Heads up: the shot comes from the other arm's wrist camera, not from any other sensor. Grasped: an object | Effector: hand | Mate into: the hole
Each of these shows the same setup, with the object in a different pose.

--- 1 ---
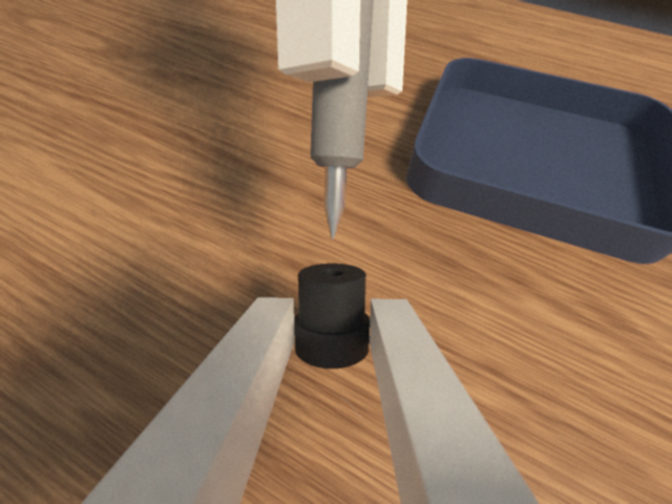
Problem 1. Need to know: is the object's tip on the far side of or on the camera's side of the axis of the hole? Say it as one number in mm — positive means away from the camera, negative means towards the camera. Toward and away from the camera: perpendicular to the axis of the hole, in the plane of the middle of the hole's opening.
-2.9
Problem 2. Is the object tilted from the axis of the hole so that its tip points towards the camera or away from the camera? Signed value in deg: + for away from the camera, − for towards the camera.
-4
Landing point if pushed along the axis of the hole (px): [332, 275]
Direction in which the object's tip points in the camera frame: [-0.05, 0.98, 0.21]
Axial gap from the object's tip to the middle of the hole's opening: 10.3 mm

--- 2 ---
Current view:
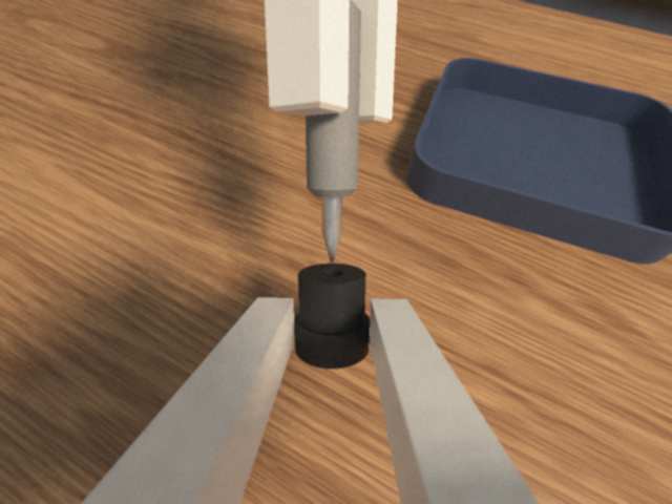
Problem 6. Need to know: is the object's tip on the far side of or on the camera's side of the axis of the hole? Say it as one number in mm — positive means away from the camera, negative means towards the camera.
0.0
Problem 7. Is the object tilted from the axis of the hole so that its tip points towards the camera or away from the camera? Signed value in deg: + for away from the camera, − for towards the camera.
0
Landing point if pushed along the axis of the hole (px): [332, 272]
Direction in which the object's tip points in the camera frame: [0.00, 0.96, 0.27]
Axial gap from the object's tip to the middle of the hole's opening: 3.0 mm

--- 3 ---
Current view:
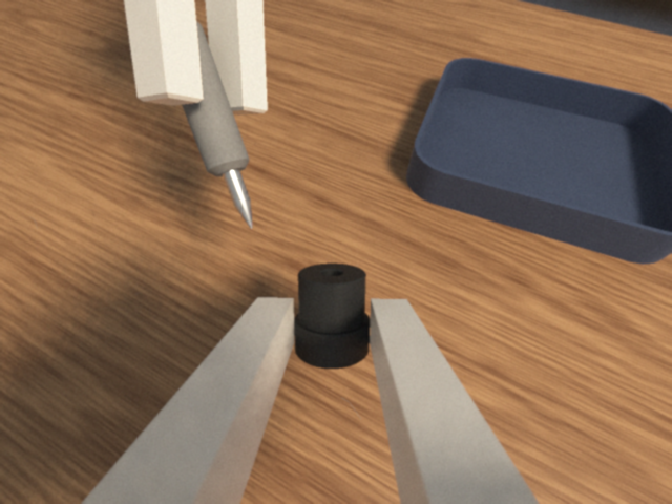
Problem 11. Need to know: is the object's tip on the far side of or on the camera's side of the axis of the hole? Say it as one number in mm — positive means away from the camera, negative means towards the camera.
20.1
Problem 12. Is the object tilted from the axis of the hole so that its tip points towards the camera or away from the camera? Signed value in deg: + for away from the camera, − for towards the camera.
-8
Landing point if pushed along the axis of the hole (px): [253, 256]
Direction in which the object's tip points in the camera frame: [0.31, 0.94, 0.17]
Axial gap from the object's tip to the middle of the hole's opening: 9.3 mm
